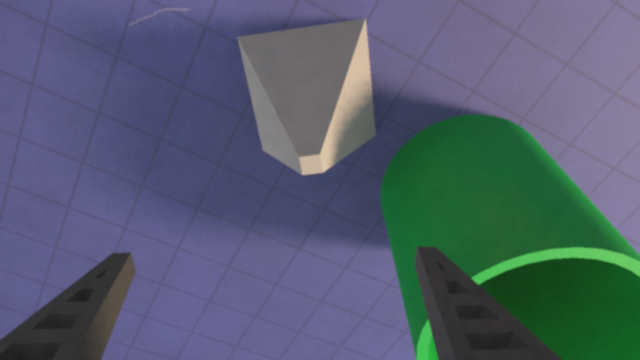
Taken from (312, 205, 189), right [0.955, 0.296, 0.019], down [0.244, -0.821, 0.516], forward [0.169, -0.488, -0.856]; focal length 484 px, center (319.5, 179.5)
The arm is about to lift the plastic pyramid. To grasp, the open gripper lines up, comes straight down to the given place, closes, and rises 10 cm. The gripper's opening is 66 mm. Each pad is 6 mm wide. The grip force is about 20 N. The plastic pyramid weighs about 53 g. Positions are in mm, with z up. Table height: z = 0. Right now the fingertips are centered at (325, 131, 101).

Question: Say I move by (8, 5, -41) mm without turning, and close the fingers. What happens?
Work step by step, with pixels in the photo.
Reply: Open fingertips: (203, 165) and (420, 161)
Their height above the table: 60 mm
Way in: clear.
The fingers overlap it by 3 mm from their tips.
Width at the pads: 8 mm
Once gripped, the pads press on it about 20° from head-on.
Weight: about 53 g
Center of mass: (310, 105), 2 mm horizontally from the middle of where it's gripped
The pads can hold that.
Answer: It's held firmly, and lifts cleanly.

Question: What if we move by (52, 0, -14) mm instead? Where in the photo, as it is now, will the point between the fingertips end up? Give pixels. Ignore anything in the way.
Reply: (461, 266)

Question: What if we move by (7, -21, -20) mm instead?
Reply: (283, 271)

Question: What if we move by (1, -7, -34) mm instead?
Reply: (279, 201)
